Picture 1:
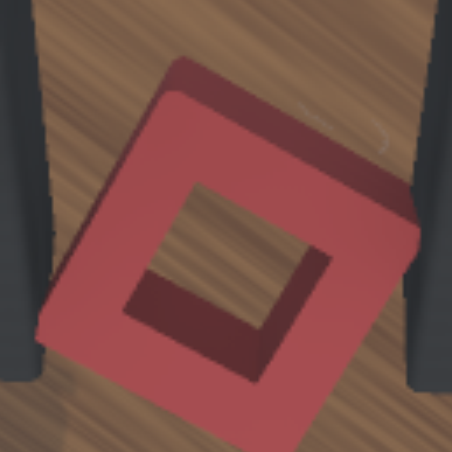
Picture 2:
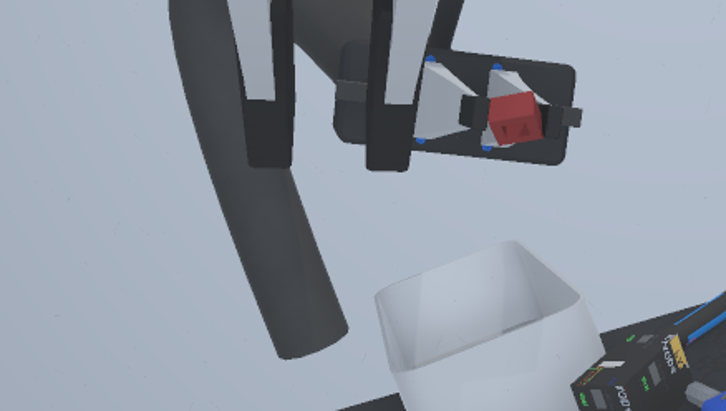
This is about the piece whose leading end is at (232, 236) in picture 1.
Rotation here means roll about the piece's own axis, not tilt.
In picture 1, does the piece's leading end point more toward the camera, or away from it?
Away
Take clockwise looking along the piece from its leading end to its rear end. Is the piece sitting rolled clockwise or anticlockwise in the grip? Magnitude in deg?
28° anticlockwise
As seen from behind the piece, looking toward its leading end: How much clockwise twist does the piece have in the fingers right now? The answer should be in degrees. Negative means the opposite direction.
+28
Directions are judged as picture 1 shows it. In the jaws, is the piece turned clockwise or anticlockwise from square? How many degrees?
28° clockwise
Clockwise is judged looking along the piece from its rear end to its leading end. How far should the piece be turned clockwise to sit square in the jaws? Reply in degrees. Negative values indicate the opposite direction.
-28
